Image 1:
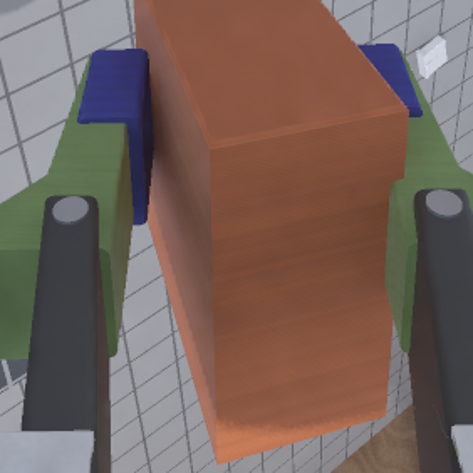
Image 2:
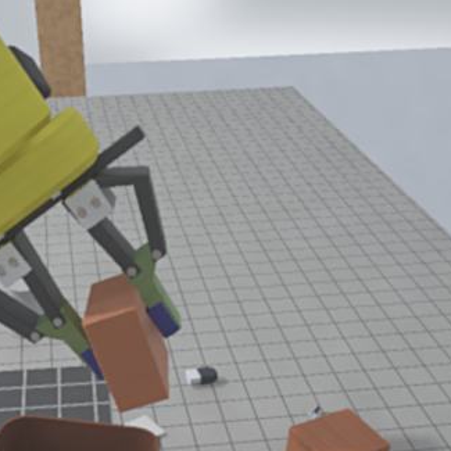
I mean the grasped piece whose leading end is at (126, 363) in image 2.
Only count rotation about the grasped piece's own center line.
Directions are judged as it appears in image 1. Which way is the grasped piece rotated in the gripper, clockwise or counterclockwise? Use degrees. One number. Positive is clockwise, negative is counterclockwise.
-16
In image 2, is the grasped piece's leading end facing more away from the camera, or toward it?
Toward
